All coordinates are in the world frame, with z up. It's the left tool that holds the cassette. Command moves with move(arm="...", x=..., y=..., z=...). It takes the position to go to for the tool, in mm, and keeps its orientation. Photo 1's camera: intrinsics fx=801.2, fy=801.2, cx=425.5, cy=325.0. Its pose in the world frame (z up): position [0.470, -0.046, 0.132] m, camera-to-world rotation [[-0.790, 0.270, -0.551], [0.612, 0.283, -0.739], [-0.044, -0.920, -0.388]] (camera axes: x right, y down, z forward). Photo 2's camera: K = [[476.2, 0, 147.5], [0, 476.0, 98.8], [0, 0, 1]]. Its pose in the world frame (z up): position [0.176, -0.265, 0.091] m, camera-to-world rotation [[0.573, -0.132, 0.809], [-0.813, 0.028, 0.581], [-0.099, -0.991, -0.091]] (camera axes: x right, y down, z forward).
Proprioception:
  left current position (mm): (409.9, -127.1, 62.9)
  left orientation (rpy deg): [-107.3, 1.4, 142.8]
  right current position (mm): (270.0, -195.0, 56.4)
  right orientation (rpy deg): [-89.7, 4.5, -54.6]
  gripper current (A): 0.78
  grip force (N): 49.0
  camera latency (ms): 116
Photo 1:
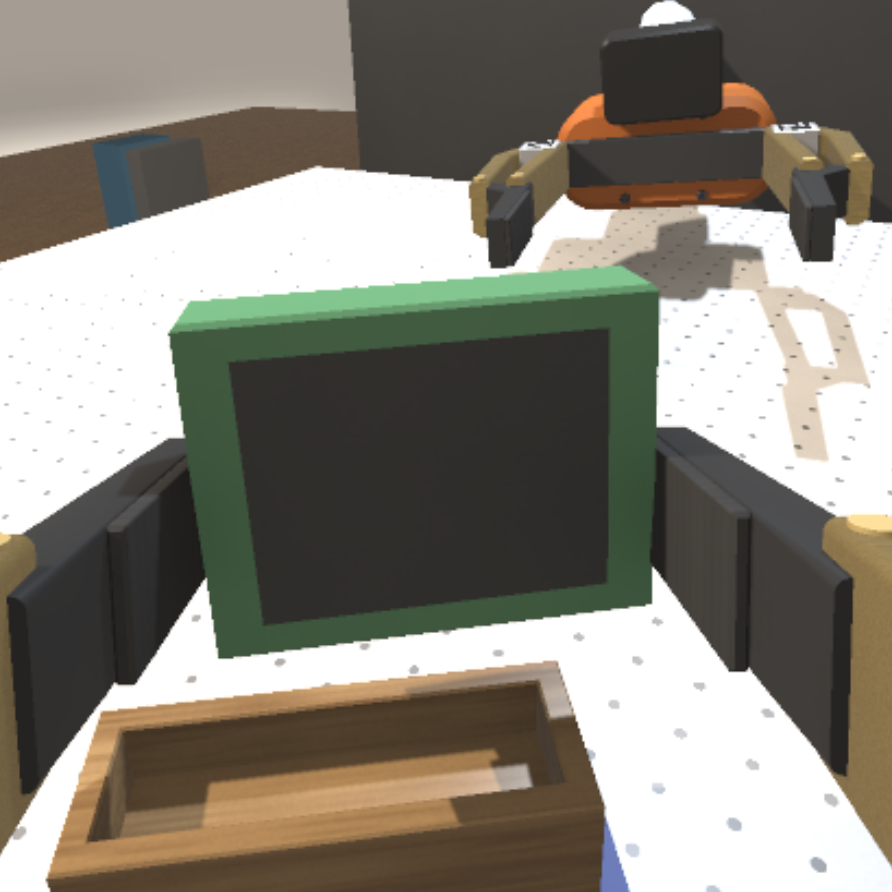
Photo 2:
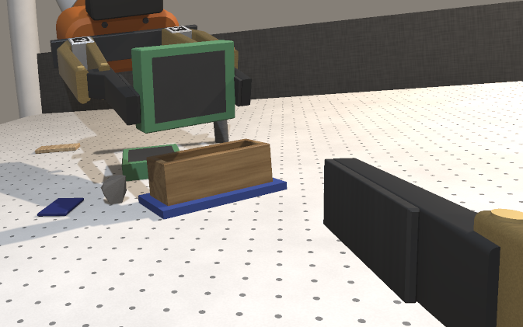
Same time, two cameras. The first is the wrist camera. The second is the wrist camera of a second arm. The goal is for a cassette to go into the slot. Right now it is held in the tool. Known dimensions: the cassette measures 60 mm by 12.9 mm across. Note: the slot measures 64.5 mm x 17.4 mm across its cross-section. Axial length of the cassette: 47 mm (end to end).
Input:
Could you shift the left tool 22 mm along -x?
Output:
move(arm="left", x=387.9, y=-127.1, z=62.9)
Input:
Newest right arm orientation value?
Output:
[-89.7, 4.5, -54.6]
